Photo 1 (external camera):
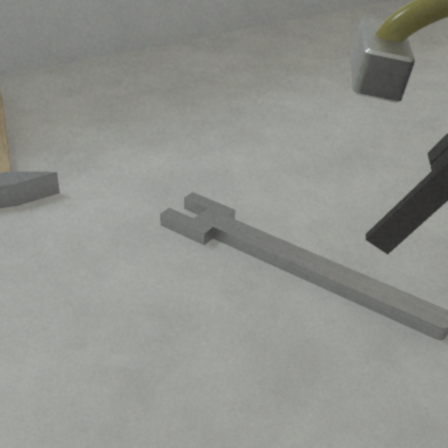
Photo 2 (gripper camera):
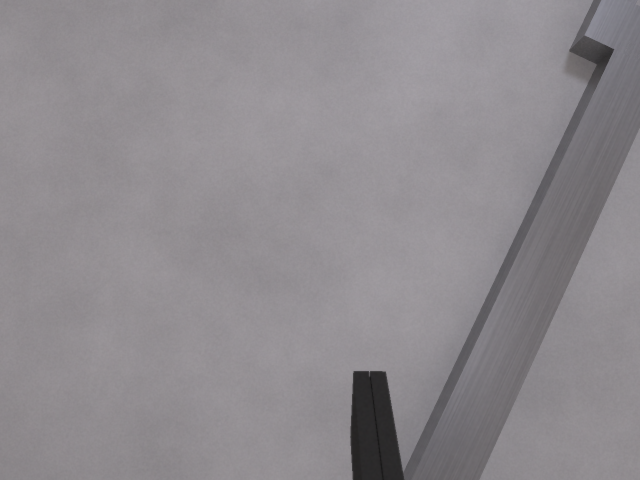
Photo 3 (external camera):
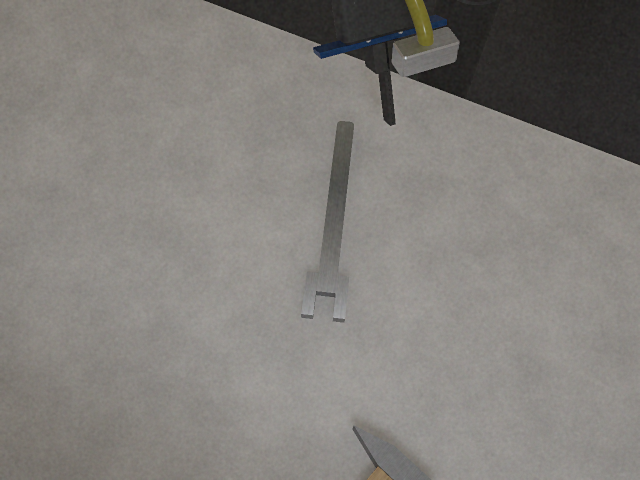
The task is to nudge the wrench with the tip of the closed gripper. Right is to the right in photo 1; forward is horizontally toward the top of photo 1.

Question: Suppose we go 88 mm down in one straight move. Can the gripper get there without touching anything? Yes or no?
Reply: No
